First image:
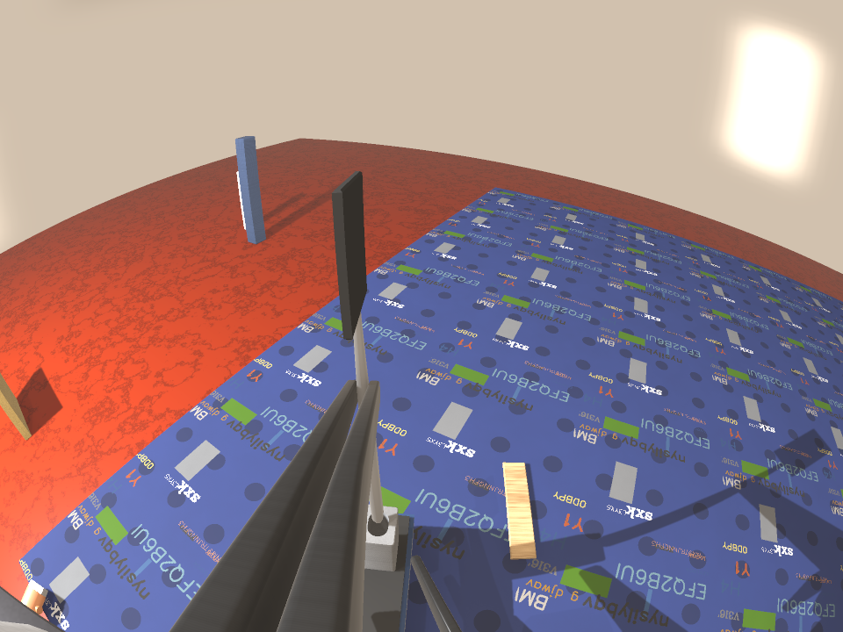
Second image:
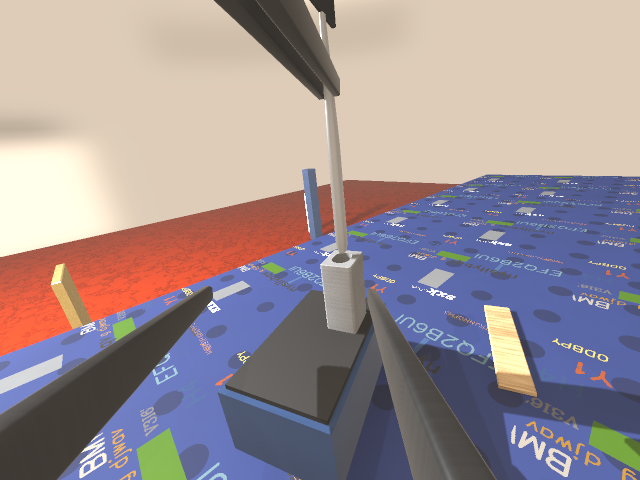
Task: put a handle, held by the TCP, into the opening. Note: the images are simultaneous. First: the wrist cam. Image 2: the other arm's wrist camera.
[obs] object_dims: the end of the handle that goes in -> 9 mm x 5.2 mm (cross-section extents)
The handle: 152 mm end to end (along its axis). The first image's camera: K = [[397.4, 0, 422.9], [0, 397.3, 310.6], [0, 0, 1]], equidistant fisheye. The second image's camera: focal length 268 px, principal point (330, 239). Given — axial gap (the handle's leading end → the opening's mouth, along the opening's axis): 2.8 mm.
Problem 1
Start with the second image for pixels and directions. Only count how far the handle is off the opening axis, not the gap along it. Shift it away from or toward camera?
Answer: Toward

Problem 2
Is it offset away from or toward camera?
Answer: Away

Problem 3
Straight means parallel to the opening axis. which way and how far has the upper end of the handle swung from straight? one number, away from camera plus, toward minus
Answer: +6°
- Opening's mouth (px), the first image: (378, 523)
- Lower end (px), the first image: (378, 518)
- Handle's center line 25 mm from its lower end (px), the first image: (374, 489)
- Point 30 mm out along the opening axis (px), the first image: (375, 494)
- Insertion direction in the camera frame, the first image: [-0.04, 0.83, 0.56]
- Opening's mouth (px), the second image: (342, 257)
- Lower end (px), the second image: (342, 251)
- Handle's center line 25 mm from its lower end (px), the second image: (338, 206)
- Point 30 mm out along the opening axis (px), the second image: (337, 203)
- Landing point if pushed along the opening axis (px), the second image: (343, 256)
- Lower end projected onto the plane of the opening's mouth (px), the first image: (378, 521)
